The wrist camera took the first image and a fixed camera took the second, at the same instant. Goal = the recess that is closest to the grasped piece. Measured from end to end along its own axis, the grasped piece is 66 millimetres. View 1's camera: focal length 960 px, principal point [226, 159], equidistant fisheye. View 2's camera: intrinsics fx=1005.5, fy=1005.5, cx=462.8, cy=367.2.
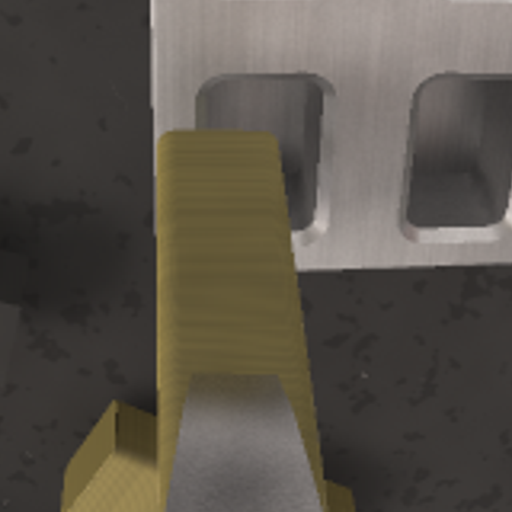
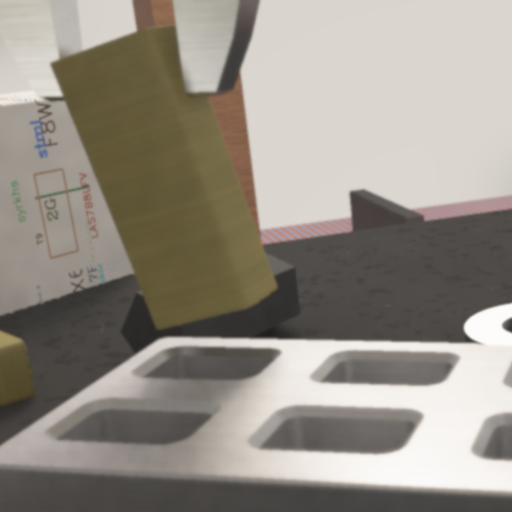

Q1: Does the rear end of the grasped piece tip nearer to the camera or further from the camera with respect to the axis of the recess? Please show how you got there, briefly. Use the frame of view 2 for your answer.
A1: If it were straight, the grasped piece would be seen about 74° from end-on
It's seen about 81° from end-on
Its rear end leans 81 - 74 = 7° further from the camera, so its leading end points nearer to the camera
Answer: Further
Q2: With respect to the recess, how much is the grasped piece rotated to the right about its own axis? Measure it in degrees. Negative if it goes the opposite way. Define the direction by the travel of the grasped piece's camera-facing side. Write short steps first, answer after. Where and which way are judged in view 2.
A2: Across its leading end, its midline runs from [171, 319] to [266, 296]
Matched to the recess, that would run from [170, 320] to [267, 295]
So it's rolled about 1° to the left
Answer: -1
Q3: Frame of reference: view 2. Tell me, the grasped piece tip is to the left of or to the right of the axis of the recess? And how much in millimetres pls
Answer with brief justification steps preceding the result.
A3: Leading end at [218, 308], recess at [207, 362]
Gap along the axis ≈ 11.1 mm
Pushed straight in, it lands at [224, 350]
Its miss has a component of 17.8 px to the right
Scale that way ≈ 4.12 px/mm
Offset = 17.8 / 4.12 = 4.3 mm
Answer: Right, 4.3 mm
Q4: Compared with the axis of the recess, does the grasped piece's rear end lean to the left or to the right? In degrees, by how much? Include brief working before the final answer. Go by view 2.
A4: Leading end at [218, 308]
50 mm back along its center line: [142, 110]
If it were straight, that would be at [188, 102]
The difference has a component of 47.8 px to the left
At about 4.42 px/mm, that's 47.8 / 4.42 = 10.8 mm
Its rear end leans asin(10.8 / 50) = 12° that way, so its leading end points to the right
Answer: Left, 12 deg
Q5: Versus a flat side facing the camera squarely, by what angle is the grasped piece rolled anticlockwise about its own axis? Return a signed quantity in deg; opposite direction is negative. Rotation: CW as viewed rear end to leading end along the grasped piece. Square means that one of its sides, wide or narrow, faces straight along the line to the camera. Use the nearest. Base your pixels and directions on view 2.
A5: -31
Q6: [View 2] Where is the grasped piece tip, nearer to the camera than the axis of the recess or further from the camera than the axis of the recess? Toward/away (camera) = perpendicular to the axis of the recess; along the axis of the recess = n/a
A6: Further
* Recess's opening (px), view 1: [264, 164]
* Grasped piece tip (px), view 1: [214, 198]
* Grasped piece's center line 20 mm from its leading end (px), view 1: [220, 296]
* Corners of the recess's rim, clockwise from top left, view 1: [207, 85], [326, 84], [316, 237], [206, 239]
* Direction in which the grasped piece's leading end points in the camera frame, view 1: [-0.05, -0.67, 0.74]
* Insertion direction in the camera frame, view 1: [-0.06, -0.47, 0.88]
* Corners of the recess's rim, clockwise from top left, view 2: [133, 374], [171, 347], [278, 350], [247, 377]
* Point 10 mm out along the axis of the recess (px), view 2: [202, 323]
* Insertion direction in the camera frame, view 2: [0.05, 0.94, 0.35]
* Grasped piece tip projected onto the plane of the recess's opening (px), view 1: [211, 164]
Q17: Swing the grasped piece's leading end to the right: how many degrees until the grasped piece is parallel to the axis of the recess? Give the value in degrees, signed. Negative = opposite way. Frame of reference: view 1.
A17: -2
